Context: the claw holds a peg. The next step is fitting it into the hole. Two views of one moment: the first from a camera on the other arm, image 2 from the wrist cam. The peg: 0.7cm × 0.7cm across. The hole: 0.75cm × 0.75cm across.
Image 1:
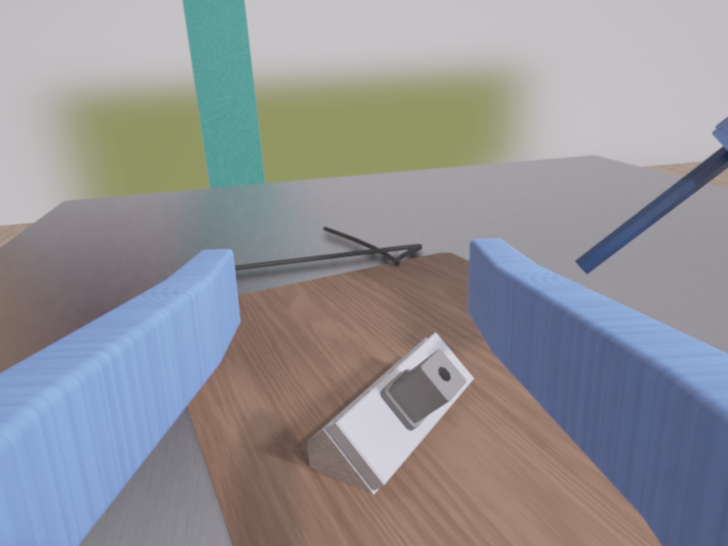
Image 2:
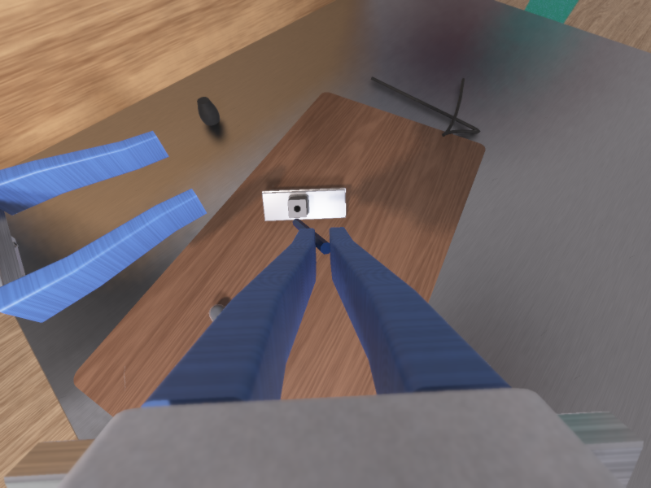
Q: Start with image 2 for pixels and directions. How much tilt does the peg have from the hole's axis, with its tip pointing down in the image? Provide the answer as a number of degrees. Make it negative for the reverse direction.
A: 1
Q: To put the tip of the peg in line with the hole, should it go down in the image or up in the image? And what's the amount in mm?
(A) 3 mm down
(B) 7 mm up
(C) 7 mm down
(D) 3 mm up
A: A
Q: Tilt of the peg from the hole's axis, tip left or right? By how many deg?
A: Left, 18 degrees
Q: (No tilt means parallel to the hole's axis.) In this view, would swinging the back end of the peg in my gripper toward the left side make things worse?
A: No
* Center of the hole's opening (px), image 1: x=444, y=373
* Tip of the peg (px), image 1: x=581, y=267
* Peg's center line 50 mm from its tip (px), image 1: x=693, y=181
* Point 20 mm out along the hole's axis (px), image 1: x=472, y=354
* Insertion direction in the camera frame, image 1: [-0.55, 0.56, 0.62]
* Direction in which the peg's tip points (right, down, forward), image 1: [-0.69, 0.63, 0.36]
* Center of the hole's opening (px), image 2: x=297, y=208
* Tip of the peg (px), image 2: x=296, y=222
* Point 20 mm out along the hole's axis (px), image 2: x=295, y=212
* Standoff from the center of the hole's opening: 83 mm
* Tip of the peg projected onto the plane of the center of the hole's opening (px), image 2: x=302, y=206
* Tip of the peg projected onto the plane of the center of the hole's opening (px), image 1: x=446, y=363
